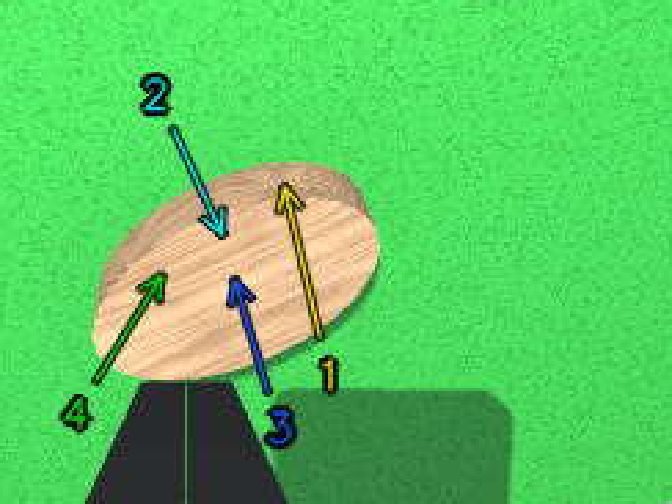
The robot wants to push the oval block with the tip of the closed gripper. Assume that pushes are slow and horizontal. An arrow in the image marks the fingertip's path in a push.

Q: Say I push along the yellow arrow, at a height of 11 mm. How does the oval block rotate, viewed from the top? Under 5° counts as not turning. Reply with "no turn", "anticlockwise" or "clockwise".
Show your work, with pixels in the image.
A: The push goes from (320, 337) to (284, 187).
In the image, it goes mostly up.
The center of mass is at (231, 271). Projected to the push's height, it's at (230, 265).
The push's line passes right of the center of mass.
Pushing up, right of the center of mass, turns it counterclockwise.
Answer: anticlockwise
